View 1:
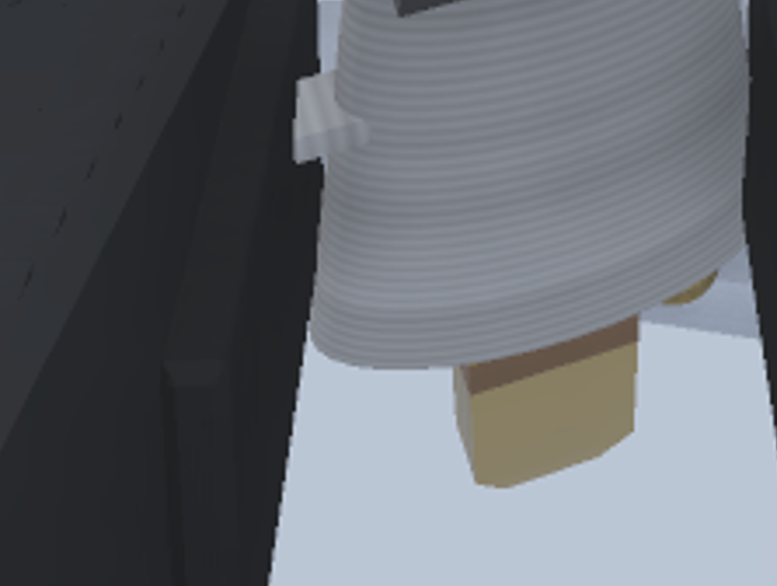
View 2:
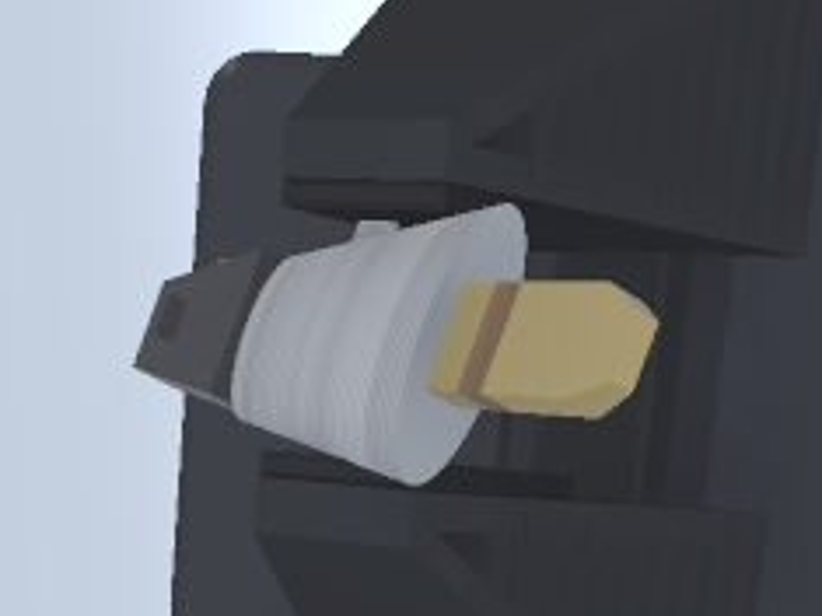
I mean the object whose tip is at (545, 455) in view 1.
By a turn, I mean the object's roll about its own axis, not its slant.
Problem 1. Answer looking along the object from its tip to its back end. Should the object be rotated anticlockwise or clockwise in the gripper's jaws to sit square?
Anticlockwise
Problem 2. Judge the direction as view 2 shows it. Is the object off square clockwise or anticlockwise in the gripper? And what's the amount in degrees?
18° clockwise
